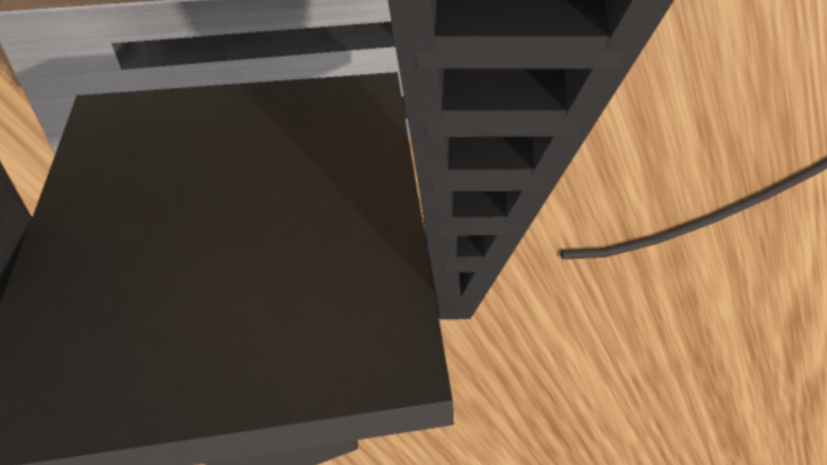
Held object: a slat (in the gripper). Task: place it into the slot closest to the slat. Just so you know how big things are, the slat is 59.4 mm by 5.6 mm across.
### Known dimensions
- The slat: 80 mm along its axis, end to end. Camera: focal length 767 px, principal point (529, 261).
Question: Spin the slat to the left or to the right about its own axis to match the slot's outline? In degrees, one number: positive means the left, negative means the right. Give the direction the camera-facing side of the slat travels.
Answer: 1

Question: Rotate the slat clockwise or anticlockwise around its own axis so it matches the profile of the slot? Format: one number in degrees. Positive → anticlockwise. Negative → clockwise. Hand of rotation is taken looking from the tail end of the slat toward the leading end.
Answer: 1

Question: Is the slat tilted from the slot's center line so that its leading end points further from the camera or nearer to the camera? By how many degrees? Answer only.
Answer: 2 degrees nearer

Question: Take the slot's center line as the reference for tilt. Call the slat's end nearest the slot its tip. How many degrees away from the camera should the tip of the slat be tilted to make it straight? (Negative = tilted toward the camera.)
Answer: 2°

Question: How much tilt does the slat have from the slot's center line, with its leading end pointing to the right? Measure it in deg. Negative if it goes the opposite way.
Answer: 0

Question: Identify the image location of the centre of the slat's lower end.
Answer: (245, 94)

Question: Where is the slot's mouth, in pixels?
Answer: (264, 44)

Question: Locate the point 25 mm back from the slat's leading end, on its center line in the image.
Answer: (239, 173)

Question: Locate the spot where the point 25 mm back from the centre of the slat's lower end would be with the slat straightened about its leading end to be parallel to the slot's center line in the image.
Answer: (238, 170)

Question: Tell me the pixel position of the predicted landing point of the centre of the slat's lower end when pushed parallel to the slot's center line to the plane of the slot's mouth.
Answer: (251, 45)
